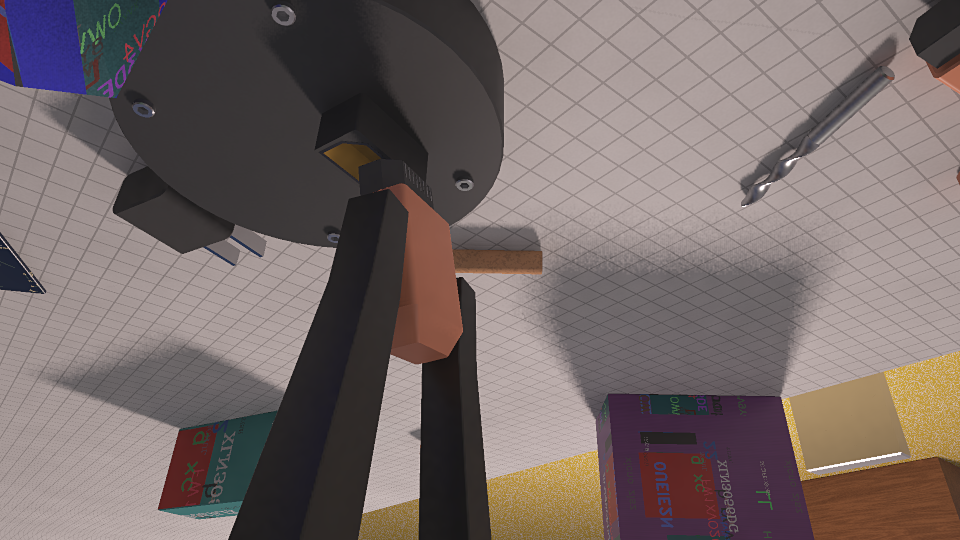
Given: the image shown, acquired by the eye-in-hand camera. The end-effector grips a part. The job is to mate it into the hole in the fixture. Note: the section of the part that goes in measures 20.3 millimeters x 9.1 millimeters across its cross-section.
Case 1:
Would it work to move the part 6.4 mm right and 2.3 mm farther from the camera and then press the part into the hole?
No. That move goes the wrong way. Tilt the part's tail end 11° left and 7° closer to the camera, pivoting on its tip. Turn it 12° counterclockwise, as seen from its tail end. Shift the part 6.4 mm left and 2.3 mm farther from the camera. Then push it straight in.
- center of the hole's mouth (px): (371,171)
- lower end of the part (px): (399,180)
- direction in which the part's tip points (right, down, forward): [-0.14, -0.91, 0.39]
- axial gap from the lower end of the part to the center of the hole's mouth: 3.2 mm
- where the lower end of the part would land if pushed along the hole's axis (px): (400,169)
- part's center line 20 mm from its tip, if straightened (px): (391,254)
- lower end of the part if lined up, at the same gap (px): (370,182)
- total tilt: 12°
